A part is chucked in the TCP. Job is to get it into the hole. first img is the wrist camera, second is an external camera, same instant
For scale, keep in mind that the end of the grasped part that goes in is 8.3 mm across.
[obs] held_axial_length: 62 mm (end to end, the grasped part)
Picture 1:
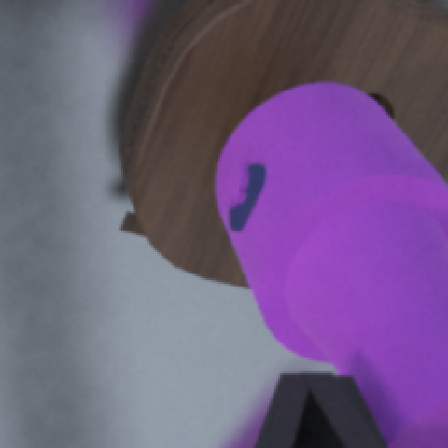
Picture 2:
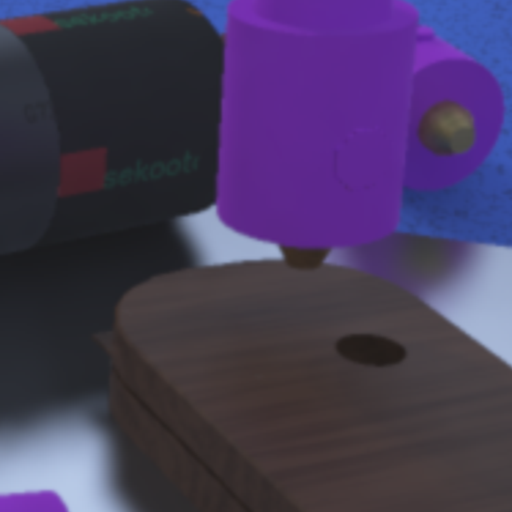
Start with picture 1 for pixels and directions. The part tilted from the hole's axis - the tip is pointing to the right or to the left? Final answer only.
Right
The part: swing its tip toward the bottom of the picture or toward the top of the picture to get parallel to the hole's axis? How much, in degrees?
0°
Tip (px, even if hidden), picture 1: (292, 153)
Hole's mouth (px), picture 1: (362, 125)
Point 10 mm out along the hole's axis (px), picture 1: (390, 155)
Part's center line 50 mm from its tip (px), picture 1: (428, 380)
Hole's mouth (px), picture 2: (370, 349)
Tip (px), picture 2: (303, 263)
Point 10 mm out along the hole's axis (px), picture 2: (381, 274)
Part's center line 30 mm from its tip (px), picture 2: (321, 24)
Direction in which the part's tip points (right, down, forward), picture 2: [0.01, 0.90, 0.43]
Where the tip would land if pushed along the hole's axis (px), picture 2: (296, 315)
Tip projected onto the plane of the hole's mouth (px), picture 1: (276, 132)
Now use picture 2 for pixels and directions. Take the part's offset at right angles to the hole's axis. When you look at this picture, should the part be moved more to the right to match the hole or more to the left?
right
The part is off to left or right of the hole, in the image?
Left
